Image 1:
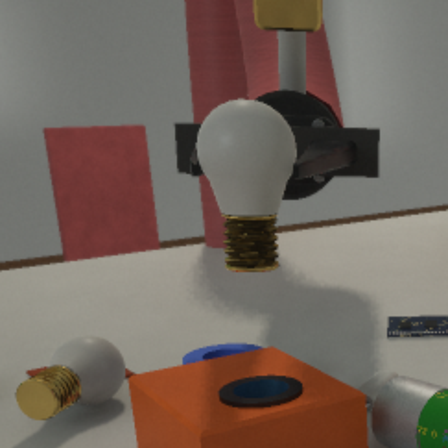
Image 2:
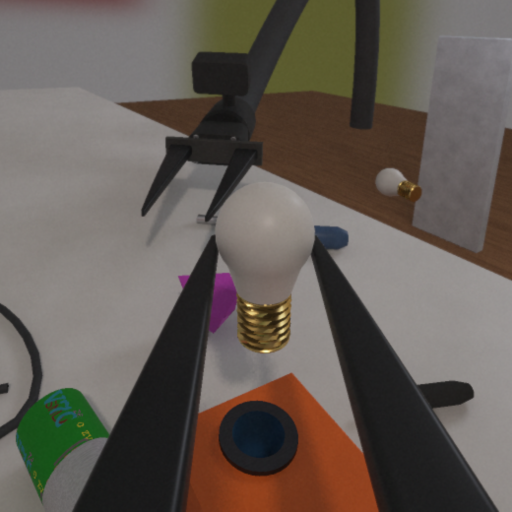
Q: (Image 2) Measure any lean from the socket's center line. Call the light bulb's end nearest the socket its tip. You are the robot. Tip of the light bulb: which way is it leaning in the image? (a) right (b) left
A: a
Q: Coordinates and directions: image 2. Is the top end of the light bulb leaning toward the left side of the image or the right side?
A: Left side
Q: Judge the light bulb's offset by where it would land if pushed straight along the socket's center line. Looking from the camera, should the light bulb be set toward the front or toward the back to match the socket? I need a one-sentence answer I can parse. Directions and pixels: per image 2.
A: It should be set toward the back.
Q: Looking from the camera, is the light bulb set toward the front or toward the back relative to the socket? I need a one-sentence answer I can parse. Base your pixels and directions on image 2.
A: It is set toward the front.
